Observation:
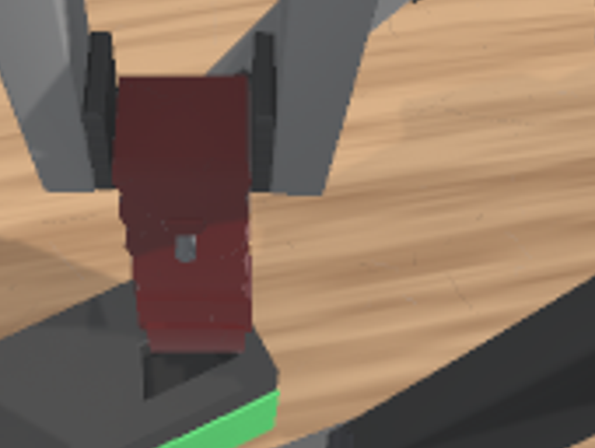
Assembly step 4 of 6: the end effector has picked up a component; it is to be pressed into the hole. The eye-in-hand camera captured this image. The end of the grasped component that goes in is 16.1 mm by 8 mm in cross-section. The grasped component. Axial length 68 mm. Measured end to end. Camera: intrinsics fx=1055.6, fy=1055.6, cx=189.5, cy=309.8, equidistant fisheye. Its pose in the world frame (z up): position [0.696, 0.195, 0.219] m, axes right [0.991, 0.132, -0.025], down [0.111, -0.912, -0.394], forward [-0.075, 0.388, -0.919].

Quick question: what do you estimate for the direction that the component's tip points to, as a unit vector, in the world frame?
[0.01, 0.01, -1.00]

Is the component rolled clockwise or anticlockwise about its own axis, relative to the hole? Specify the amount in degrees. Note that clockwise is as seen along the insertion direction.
clockwise, 28 degrees

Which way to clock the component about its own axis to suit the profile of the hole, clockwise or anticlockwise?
anticlockwise

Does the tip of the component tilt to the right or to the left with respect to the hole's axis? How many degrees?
right, 1 degree

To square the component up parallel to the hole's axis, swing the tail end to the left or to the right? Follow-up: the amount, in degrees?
right, 1 degree

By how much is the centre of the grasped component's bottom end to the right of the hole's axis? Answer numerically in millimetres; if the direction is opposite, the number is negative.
3.8

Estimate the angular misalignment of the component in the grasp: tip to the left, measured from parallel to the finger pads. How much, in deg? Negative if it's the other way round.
-1

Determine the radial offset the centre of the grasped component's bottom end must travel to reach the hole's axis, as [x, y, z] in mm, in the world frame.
[-3.9, 0.2, 0.0]

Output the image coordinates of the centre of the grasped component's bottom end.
[197, 331]

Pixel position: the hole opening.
[178, 354]

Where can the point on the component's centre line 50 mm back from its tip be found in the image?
[187, 189]

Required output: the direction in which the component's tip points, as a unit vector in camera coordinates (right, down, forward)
[0.04, 0.39, 0.92]

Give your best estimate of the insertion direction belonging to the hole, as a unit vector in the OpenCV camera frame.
[0.03, 0.39, 0.92]

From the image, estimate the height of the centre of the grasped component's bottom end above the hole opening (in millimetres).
13.0 mm

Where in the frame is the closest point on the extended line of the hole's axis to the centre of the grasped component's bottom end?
[175, 328]

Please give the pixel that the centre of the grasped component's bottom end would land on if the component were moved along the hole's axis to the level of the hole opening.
[199, 357]
